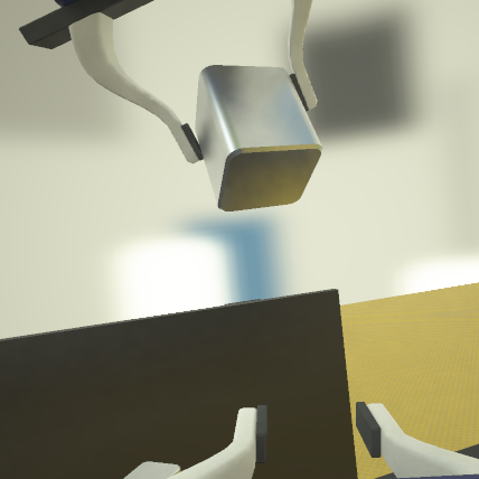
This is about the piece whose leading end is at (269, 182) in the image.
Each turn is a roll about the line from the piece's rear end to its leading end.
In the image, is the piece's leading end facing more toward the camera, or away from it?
toward
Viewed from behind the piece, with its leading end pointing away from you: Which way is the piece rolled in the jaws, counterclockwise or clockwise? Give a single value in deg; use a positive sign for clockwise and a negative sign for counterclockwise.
-29.0
